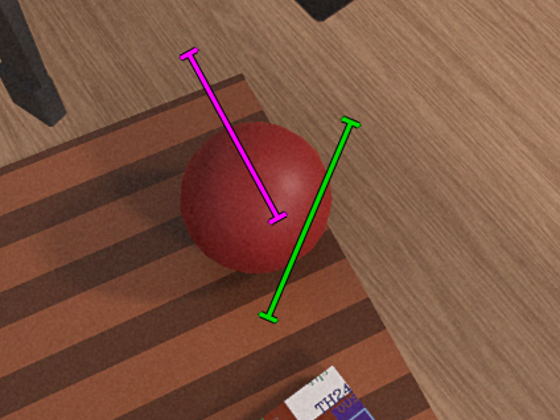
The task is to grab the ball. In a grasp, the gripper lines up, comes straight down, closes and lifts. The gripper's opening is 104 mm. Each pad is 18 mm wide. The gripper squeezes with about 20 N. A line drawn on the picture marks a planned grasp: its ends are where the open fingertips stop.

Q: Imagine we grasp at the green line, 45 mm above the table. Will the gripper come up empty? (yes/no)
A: yes
